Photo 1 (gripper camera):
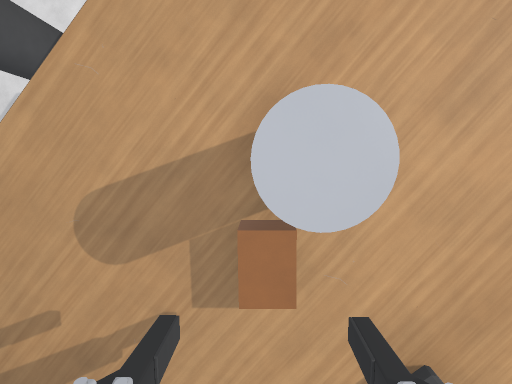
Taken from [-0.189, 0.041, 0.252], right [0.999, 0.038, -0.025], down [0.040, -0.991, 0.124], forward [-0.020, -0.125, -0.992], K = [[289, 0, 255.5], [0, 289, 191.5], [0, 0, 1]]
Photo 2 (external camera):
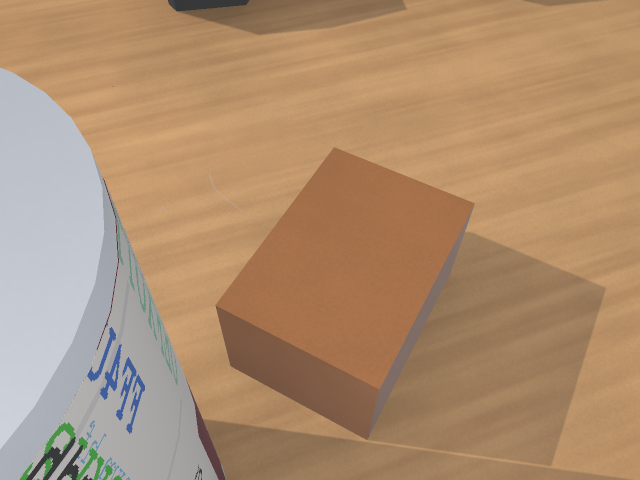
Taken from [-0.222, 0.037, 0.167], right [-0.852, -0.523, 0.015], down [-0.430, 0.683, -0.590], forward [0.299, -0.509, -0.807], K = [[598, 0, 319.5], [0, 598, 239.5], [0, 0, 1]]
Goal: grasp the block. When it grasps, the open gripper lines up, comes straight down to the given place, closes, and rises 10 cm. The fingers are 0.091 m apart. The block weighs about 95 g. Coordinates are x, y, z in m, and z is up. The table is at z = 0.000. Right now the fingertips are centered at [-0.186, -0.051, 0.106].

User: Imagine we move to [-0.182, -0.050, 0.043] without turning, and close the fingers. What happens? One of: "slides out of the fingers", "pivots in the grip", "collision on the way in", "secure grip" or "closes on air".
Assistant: closes on air
